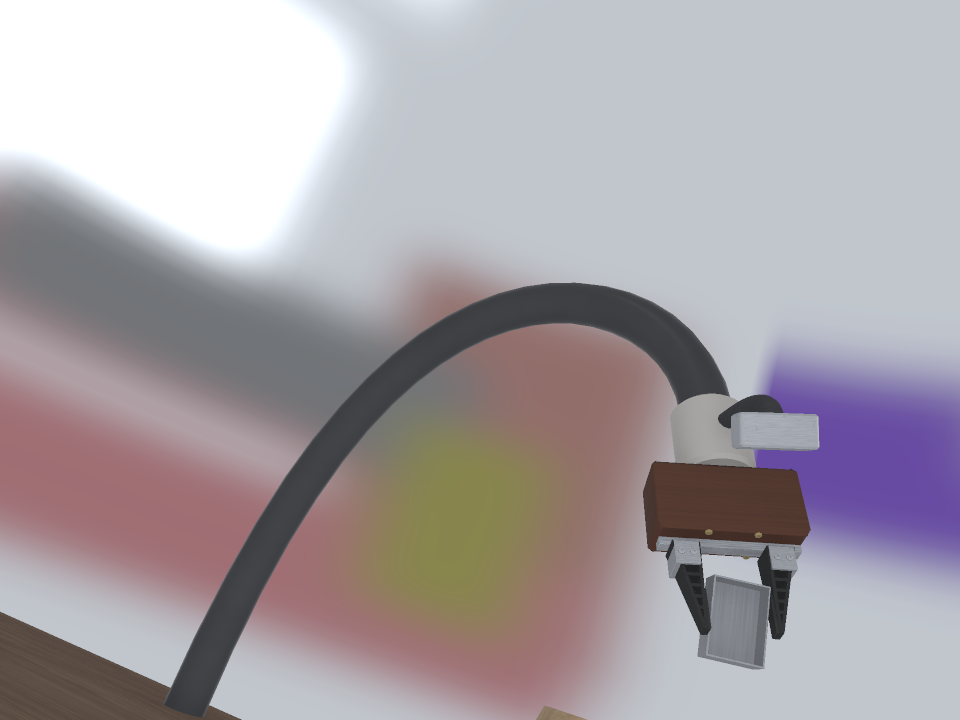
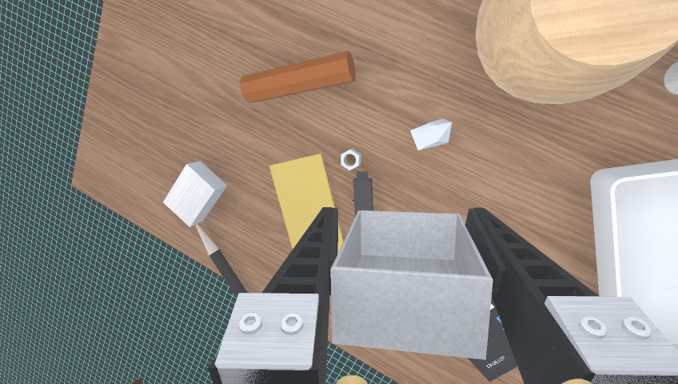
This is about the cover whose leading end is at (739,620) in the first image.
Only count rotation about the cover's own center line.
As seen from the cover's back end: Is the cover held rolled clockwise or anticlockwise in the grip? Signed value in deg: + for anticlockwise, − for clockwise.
9

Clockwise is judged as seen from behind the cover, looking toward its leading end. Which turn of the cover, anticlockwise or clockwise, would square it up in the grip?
Clockwise

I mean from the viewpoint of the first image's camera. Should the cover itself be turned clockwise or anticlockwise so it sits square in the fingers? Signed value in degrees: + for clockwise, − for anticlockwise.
-9
